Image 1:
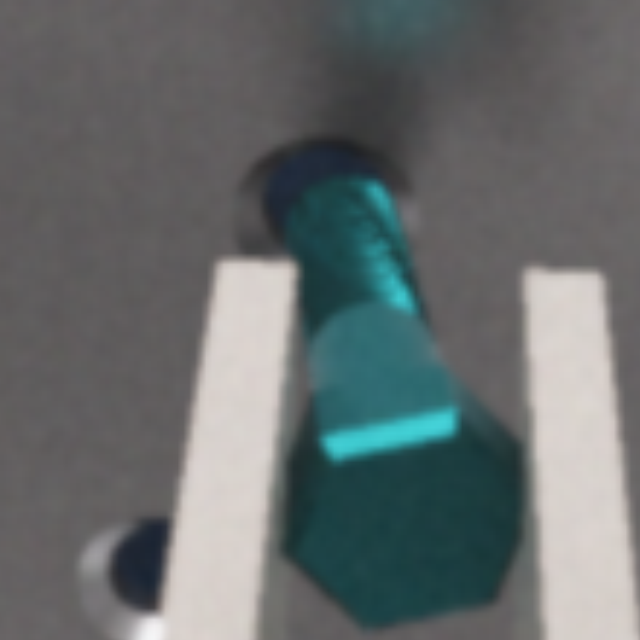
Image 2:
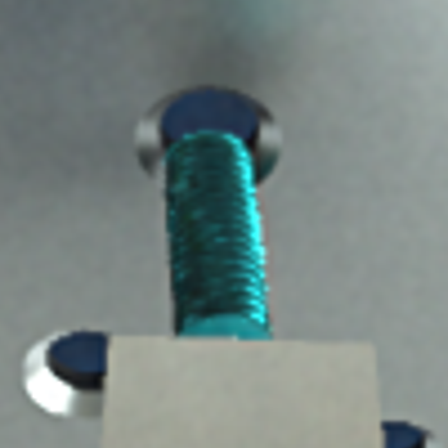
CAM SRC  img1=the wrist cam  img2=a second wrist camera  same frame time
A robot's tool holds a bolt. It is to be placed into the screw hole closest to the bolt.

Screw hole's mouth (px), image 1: (326, 220)
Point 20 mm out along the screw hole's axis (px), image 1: (306, 432)
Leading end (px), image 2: (207, 160)
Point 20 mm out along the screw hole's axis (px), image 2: (203, 365)
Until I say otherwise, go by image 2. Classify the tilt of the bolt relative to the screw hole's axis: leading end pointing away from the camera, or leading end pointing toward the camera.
Toward
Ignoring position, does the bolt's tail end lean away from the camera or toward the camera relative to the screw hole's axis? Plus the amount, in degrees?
7.1° away
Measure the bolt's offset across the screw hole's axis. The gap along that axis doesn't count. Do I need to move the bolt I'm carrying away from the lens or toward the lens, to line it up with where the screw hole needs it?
I need to move it toward the lens.
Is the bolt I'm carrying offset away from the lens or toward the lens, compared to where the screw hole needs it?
It's offset away from the lens.
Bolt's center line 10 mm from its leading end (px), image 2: (217, 278)
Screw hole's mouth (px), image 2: (208, 144)
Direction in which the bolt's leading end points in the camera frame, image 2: [-0.07, -0.79, 0.61]
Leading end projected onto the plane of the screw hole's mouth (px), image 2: (207, 155)
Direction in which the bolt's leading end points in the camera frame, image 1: [-0.14, -0.25, 0.96]
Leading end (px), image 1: (343, 227)
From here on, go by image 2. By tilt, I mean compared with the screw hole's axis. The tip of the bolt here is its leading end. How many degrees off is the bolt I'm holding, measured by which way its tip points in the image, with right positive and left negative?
-4.6°
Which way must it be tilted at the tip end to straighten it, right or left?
right
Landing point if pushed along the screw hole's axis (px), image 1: (344, 222)
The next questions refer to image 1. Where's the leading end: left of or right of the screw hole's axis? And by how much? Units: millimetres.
0.9 mm right
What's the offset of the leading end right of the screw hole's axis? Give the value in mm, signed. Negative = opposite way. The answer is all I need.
0.9
